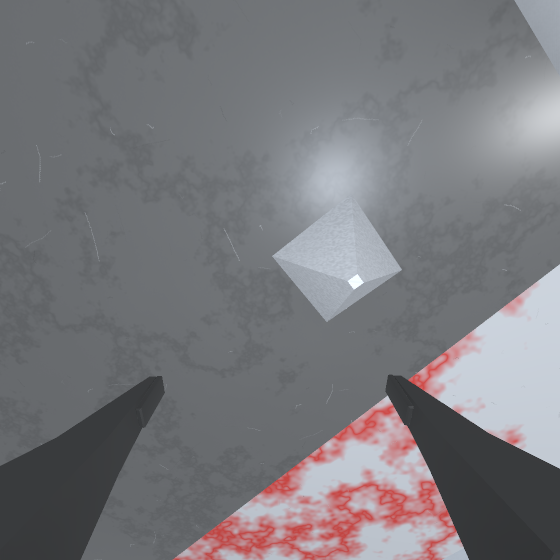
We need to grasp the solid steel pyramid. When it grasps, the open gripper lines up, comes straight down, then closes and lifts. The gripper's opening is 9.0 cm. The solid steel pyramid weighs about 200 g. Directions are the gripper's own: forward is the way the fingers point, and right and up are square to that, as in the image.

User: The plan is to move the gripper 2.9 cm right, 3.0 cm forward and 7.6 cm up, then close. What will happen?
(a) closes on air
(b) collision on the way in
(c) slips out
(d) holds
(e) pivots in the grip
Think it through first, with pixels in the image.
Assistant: Open fingertips: (238, 185) and (449, 187)
Their height above the table: 1.1 cm
Way in: clear.
Between the pads: nothing. They close 0.9 cm short of it.
Answer: a
